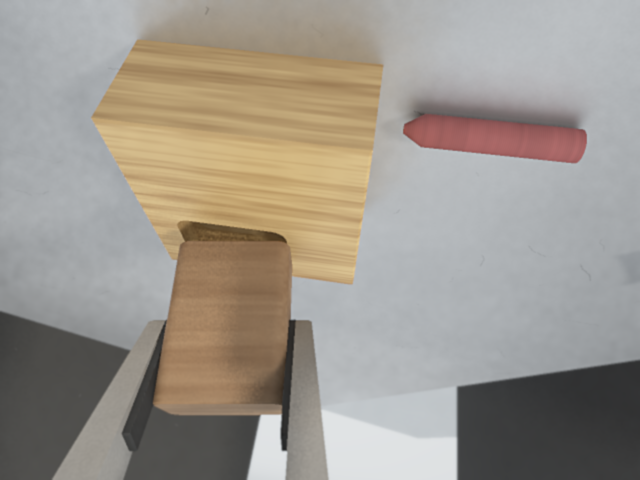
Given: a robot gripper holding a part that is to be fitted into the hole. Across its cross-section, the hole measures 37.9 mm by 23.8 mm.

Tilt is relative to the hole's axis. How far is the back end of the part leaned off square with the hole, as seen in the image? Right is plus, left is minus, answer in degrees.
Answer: 9°
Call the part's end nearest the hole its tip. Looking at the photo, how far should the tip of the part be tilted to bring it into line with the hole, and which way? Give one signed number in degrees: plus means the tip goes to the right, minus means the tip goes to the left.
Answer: 9°
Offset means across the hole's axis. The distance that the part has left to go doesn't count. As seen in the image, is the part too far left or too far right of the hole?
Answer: Too far right
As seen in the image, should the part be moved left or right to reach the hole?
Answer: Left
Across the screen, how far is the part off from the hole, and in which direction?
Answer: 2.2 mm to the right
